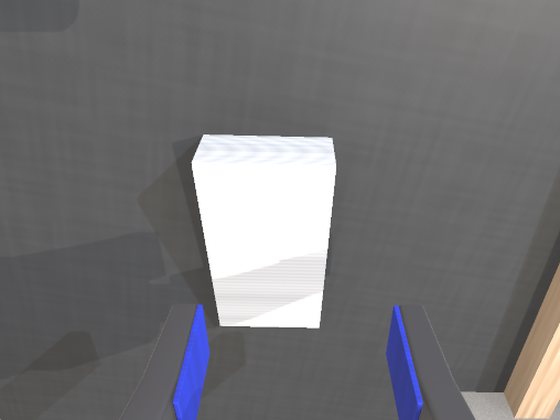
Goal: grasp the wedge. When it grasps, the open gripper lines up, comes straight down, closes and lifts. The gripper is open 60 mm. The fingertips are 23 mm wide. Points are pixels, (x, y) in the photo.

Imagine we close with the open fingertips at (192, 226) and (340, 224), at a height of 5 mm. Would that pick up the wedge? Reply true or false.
true
